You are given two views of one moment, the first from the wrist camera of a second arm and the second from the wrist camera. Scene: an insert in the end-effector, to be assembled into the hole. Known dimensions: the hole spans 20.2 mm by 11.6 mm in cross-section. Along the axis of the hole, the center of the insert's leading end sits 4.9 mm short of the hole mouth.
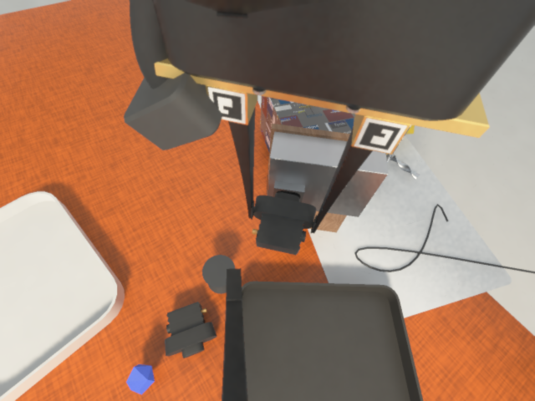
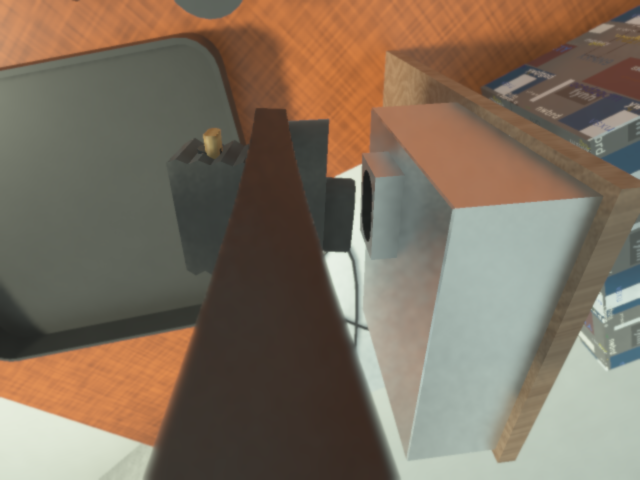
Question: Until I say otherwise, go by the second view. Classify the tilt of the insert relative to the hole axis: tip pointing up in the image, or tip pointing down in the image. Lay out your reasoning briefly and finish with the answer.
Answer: Tip at (352, 216)
30 mm back along its center line: (233, 210)
If it were straight, that would be at (231, 226)
The difference has a component of 16.0 px up in the image
At about 4.02 px/mm, that's 16.0 / 4.02 = 4.0 mm
Its rear end leans asin(4.0 / 30) = 8° that way, so its tip points down in the image
Final answer: down
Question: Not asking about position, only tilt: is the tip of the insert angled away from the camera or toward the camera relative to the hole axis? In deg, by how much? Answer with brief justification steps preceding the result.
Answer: If it were straight, the insert would be seen about 81° from end-on
It's seen about 86° from end-on
Its rear end leans 86 - 81 = 5° away from the camera, so its tip points toward the camera
Final answer: toward, 5°
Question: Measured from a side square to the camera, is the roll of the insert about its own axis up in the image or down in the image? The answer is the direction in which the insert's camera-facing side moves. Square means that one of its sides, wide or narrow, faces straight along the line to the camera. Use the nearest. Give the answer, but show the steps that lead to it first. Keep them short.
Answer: Across its tip, its midline runs from (349, 247) to (355, 182)
Square to the camera, that would run from (350, 253) to (354, 179)
So it's rolled about 30° down in the image
Final answer: down
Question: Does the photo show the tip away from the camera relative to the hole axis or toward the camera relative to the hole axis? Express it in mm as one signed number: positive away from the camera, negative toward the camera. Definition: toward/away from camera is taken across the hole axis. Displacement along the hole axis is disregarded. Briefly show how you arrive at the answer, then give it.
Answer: The second view: tip at (352, 216), hole at (366, 206)
The first view: tip at (287, 196), hole at (288, 195)
Let g be the gap along the axis, d the offset away from the second view's camera, and s the offset downward in the second view
s ≈ 2.2 mm
In the second view it looks 3.8 mm out along the axis: 0.98 g + 0.2 d = 3.8
In the first view it looks -0.4 mm across the axis (right is positive): 0.47 d + 0.88 s = -0.4
Solving: g = 4.9 mm, d = -5.0 mm
Final answer: -5.0
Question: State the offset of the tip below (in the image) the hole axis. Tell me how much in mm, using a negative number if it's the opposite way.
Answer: 2.2
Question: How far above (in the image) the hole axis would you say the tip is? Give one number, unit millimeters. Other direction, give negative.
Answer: -2.2
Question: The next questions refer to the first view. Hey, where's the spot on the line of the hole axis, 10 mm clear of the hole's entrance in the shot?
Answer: (286, 206)
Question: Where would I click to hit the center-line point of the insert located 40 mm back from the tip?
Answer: (277, 246)
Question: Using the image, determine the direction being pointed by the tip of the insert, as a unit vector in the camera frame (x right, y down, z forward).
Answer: [0.21, -0.89, 0.40]
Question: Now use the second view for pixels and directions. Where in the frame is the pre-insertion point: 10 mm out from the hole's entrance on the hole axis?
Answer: (329, 209)
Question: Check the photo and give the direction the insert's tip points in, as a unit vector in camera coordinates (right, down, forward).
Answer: [1.00, 0.05, -0.01]
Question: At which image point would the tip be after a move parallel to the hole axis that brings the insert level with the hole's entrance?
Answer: (371, 215)
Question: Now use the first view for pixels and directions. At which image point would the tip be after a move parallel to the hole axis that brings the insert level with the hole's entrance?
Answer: (288, 191)
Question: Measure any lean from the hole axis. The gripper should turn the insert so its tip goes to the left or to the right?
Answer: So the tip goes to the left.
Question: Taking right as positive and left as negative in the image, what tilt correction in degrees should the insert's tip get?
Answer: -4°
